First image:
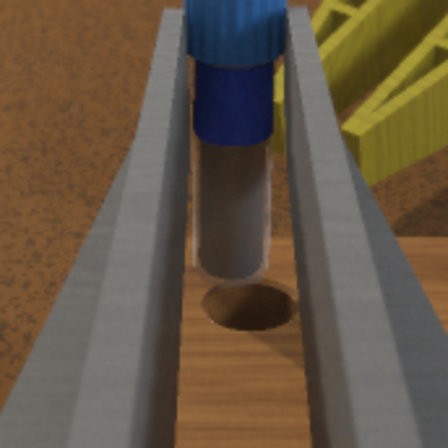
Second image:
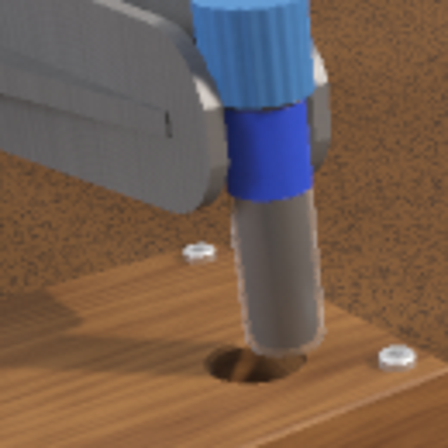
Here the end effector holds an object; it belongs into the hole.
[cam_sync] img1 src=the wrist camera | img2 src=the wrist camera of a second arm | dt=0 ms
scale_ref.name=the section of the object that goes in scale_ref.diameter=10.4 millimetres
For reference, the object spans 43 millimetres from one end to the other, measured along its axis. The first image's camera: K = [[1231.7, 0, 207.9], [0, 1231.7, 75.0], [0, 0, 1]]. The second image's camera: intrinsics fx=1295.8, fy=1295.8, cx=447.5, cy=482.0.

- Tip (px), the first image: (230,269)
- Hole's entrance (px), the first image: (251,303)
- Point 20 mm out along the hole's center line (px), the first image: (249,171)
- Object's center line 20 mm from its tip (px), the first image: (232,137)
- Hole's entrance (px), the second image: (255,360)
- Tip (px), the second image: (285,340)
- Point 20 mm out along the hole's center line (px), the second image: (241,215)
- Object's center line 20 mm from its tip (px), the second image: (270,193)
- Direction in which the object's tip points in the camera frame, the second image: [0.03, 0.84, 0.55]
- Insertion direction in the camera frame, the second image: [0.01, 0.85, 0.52]
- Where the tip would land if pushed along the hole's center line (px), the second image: (287,363)
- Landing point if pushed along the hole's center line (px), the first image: (230,289)

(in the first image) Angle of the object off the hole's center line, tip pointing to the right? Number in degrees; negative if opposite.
-2.0

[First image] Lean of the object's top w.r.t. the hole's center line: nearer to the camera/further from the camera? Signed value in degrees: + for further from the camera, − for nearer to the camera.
0.7

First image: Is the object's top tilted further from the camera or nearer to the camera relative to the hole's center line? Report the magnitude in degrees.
Further, 0.7°

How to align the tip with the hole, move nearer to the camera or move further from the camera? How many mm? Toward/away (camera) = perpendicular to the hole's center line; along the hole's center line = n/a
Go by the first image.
Nearer, 3 mm

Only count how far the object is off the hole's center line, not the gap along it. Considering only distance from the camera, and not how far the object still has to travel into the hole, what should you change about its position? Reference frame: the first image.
Move it closer to the camera

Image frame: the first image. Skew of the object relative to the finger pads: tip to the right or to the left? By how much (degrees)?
Left, 2.0°
